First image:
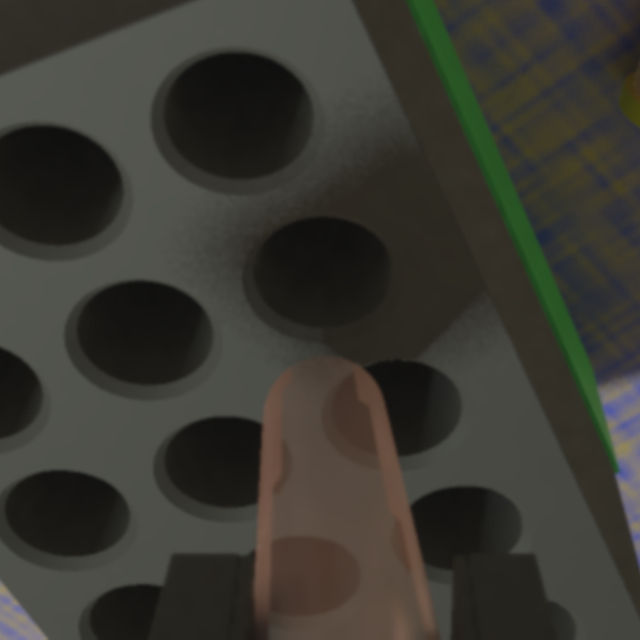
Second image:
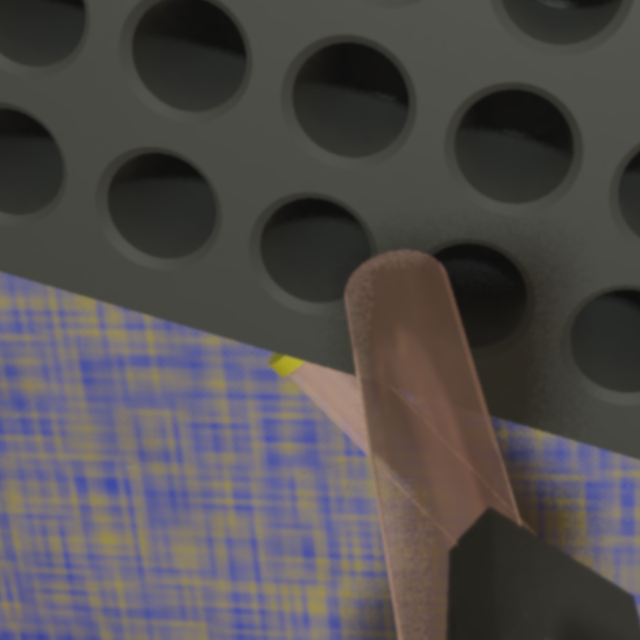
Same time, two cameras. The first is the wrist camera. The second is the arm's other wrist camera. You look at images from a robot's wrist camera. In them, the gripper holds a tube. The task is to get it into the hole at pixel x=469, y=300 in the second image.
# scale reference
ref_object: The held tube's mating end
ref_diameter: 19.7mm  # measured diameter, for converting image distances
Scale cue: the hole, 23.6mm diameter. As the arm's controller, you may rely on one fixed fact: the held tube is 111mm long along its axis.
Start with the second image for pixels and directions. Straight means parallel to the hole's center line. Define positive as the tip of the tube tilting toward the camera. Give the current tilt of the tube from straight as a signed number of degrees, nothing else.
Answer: 12
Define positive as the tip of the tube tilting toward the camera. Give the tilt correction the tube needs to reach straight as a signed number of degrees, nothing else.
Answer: -12
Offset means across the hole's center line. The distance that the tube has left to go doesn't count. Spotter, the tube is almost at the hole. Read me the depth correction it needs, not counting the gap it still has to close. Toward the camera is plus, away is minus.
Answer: -5 mm
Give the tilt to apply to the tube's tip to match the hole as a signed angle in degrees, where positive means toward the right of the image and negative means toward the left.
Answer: +23°
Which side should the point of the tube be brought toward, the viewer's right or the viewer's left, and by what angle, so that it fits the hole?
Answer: The viewer's right, 23°
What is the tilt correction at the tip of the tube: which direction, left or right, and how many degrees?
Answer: Right, 23°
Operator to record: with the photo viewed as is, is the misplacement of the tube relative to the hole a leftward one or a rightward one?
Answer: Leftward
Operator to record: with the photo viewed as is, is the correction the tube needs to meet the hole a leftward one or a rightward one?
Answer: Rightward
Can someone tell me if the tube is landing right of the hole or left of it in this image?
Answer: It's landing left of it.
